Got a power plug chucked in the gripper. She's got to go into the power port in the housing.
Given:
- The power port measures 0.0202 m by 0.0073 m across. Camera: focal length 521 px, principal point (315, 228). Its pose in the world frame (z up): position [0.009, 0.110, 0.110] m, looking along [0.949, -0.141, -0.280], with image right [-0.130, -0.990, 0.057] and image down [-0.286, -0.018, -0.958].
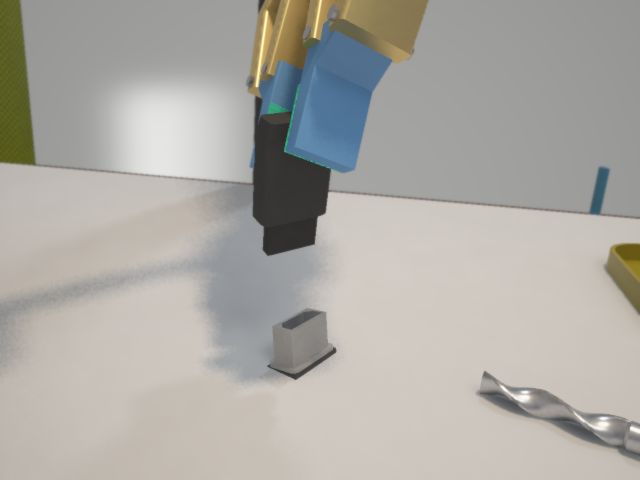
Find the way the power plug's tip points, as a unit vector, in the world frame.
[0.27, 0.00, -0.96]
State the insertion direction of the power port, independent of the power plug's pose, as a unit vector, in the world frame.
[-0.09, -0.10, -0.99]
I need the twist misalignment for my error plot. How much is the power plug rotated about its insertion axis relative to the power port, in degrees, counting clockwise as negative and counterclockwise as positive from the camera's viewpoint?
-23°
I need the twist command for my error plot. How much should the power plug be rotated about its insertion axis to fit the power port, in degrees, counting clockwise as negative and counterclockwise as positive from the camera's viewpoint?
23°
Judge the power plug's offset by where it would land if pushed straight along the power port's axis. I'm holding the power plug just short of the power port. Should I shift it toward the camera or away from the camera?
I should shift it away from the camera.
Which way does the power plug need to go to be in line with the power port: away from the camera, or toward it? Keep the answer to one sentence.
It needs to go away from the camera.
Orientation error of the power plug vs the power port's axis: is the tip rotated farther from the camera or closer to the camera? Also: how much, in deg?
farther, 20°
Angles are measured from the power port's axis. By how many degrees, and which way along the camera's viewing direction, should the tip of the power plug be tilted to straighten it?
20° toward the camera
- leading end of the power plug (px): (287, 245)
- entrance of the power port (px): (299, 319)
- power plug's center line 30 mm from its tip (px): (292, 174)
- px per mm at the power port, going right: 2.5
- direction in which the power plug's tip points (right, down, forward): [-0.09, 0.85, 0.52]
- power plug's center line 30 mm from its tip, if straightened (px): (281, 166)
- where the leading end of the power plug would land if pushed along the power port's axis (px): (292, 323)
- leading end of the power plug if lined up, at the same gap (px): (295, 243)
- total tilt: 22°
